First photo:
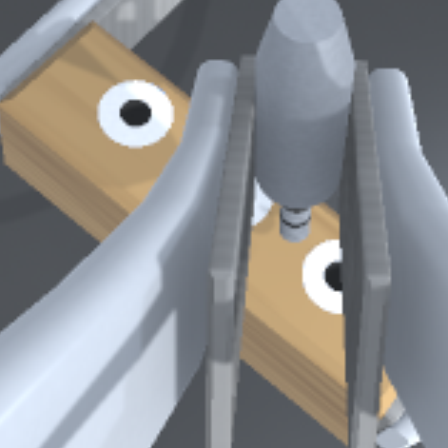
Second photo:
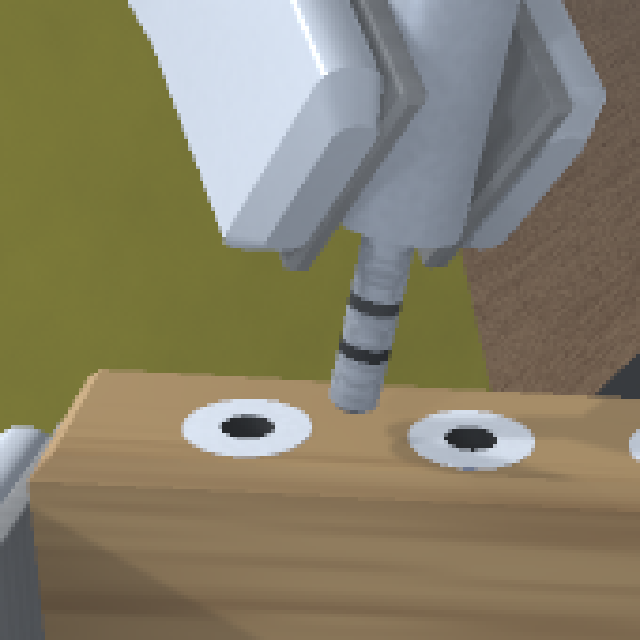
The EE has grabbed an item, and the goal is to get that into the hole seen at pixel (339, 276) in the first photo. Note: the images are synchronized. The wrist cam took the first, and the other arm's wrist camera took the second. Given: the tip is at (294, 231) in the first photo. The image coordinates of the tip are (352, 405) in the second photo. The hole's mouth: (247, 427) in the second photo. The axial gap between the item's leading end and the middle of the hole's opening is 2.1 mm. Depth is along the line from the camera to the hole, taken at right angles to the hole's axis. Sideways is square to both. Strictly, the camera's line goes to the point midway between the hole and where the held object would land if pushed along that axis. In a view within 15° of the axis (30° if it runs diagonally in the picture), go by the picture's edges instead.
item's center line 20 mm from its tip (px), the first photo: (300, 140)
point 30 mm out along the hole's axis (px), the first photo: (406, 175)
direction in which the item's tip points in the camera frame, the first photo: [-0.07, 0.57, 0.82]
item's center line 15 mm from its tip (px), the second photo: (396, 205)
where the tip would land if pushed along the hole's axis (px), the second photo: (351, 432)
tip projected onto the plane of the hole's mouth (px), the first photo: (291, 237)
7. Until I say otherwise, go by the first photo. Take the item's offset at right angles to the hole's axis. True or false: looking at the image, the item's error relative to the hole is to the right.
False
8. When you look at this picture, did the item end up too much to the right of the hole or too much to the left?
left
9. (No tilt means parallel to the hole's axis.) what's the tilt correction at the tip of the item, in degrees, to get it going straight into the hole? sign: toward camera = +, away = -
-2°
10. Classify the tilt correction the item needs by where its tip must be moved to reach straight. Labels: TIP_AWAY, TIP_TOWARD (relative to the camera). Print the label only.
TIP_AWAY
